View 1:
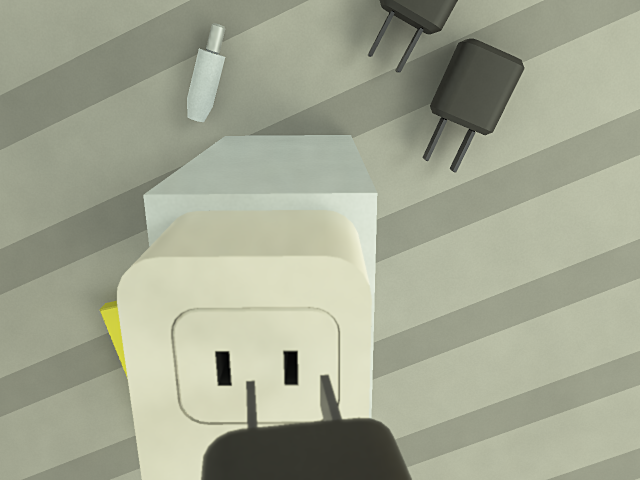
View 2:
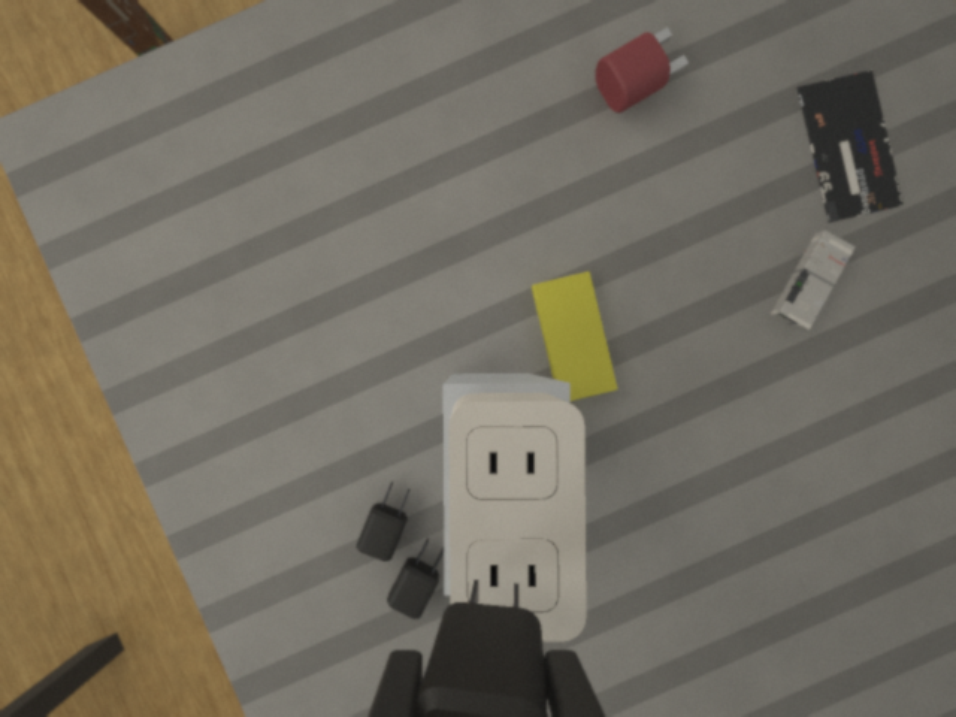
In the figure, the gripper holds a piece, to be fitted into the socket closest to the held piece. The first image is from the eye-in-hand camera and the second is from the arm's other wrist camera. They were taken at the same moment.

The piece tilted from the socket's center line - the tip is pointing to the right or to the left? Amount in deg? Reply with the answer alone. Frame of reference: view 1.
left, 8 deg
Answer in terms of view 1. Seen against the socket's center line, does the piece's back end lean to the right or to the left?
right
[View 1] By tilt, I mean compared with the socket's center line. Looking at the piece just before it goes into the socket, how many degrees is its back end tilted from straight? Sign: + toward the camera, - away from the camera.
+2°
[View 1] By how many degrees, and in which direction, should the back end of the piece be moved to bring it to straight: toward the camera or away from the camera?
2°, away from the camera
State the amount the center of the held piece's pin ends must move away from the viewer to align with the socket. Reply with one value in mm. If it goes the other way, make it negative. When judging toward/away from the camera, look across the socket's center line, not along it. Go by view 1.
1.1
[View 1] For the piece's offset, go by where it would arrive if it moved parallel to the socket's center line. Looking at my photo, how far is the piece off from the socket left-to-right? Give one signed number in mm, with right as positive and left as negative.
+6.1 mm
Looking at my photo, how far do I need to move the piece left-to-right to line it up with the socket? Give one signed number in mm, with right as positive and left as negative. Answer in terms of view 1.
-6.1 mm
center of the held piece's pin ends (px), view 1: (287,392)
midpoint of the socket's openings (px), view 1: (257,368)
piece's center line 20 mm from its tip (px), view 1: (301,474)
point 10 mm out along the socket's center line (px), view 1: (250,400)
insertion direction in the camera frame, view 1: [0.00, -0.31, 0.95]
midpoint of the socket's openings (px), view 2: (513,576)
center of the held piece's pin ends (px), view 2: (496,590)
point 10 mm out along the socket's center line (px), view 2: (517,594)
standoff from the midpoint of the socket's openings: 7.9 mm
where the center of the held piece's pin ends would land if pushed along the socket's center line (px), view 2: (494,576)
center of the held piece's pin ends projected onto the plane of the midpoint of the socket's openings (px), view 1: (290,368)
